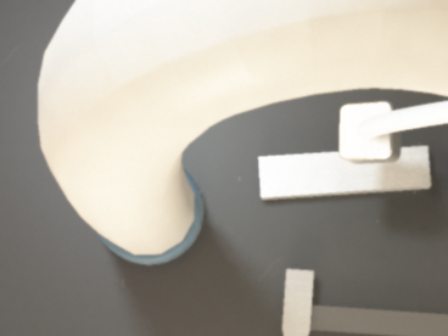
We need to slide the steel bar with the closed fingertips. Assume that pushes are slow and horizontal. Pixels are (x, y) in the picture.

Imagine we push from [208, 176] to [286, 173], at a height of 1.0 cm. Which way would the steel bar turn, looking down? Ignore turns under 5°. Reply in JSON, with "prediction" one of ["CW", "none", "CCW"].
{"prediction": "none"}
